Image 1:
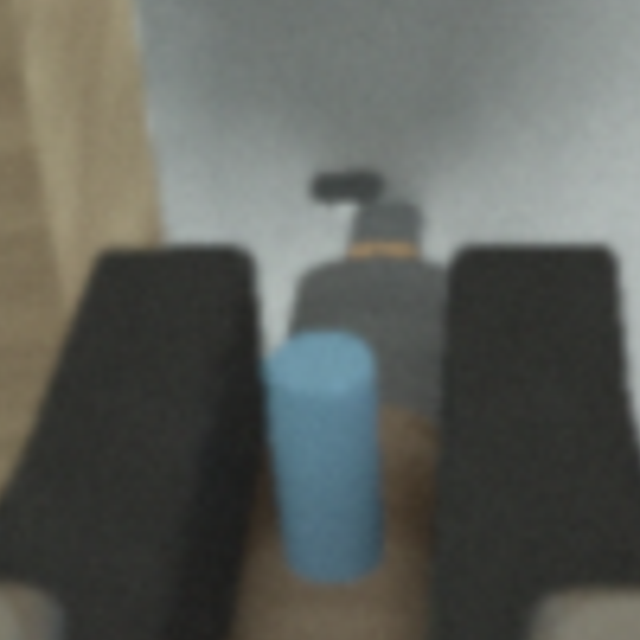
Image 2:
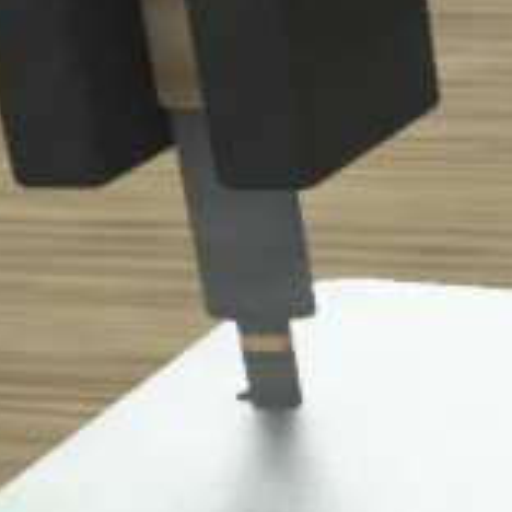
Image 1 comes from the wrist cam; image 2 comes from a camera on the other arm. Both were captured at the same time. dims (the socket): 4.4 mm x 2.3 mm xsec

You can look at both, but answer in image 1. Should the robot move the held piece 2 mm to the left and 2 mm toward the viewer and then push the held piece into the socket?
No. Tilt the held piece's rear end 3 degrees to the right, pivoting on its leading end. Then make that move, and slide it straight in.
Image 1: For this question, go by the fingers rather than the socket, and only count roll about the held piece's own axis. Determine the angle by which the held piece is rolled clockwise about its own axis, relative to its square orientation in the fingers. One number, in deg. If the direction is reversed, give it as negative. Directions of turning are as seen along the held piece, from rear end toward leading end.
0
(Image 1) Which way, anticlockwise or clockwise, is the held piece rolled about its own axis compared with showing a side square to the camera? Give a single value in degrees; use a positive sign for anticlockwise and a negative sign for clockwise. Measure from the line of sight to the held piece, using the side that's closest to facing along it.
8
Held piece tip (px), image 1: [388, 217]
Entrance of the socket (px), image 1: [347, 189]
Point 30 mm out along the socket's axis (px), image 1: [331, 527]
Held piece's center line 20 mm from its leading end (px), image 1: [363, 424]
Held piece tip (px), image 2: [277, 405]
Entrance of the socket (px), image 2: [263, 396]
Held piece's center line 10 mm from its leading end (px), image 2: [255, 277]
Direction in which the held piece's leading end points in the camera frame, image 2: [0.12, 0.89, 0.44]
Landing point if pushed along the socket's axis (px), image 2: [277, 408]
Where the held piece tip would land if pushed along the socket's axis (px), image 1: [388, 215]
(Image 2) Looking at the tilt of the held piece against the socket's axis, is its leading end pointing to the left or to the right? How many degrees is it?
3 degrees right
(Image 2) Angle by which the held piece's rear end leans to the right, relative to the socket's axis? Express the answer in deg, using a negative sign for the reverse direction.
-3
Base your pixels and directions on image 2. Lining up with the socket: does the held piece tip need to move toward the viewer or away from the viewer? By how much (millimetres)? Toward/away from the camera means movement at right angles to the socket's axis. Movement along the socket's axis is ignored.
3 mm away
